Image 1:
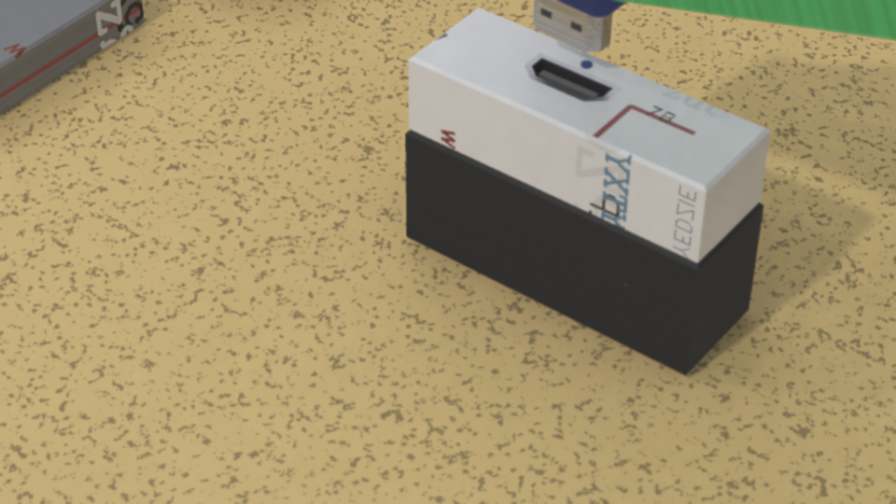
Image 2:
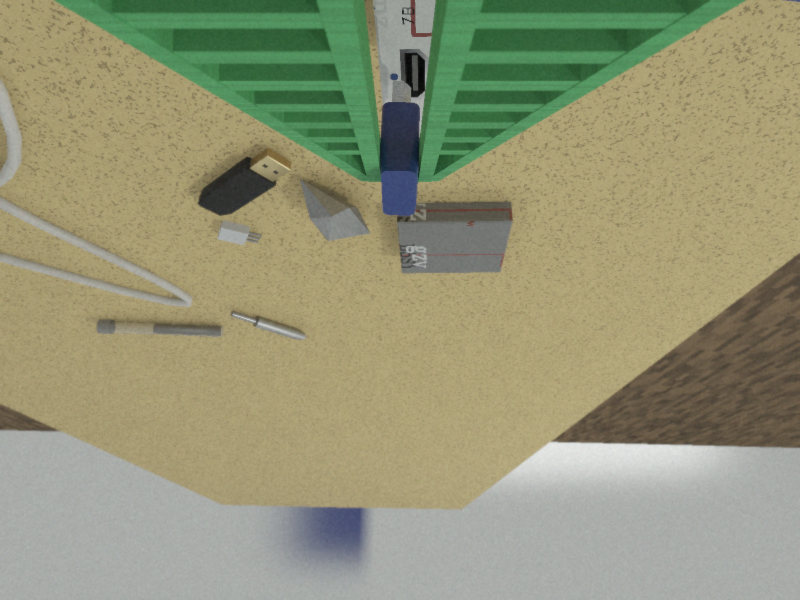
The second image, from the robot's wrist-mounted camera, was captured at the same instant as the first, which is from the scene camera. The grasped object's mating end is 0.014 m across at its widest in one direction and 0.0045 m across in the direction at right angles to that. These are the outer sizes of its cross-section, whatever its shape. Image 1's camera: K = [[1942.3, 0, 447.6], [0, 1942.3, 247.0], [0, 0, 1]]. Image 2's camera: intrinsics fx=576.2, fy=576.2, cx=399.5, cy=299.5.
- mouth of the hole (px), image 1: (568, 80)
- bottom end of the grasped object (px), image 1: (568, 36)
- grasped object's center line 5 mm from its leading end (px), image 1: (569, 10)
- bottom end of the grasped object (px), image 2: (402, 101)
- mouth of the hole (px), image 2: (415, 75)
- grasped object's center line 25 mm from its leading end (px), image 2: (399, 182)
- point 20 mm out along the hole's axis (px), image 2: (414, 137)
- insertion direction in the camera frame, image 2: [0.01, -0.90, 0.43]
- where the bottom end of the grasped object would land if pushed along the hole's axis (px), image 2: (402, 84)
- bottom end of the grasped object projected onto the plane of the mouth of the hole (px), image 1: (566, 64)

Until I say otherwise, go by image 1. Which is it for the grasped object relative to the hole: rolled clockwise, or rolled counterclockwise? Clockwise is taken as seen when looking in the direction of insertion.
clockwise

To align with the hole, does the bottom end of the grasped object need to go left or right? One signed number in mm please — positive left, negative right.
-1

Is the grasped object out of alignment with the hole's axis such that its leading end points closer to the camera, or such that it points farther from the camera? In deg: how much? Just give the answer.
closer, 1°

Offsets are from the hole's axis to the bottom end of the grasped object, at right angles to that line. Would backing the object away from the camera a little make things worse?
Yes

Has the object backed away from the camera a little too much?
Yes

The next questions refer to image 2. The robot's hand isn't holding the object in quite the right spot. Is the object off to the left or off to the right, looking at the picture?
It's off to the left.

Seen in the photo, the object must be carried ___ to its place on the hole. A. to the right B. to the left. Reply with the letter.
A
